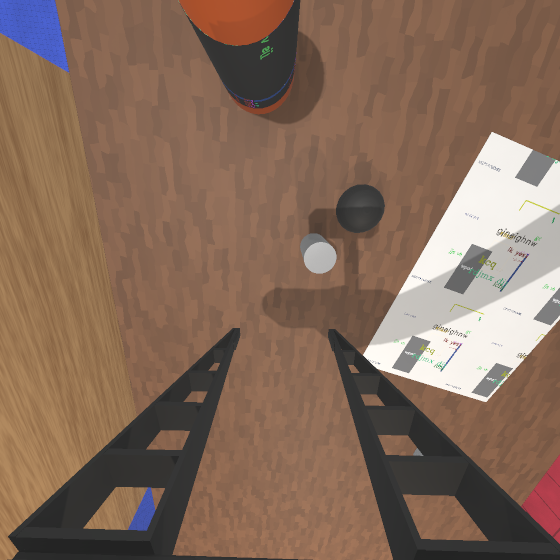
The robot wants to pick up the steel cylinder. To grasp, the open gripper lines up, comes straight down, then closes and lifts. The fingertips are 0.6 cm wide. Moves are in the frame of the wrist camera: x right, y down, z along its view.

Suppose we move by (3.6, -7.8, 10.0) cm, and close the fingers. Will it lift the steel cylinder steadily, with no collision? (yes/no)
yes
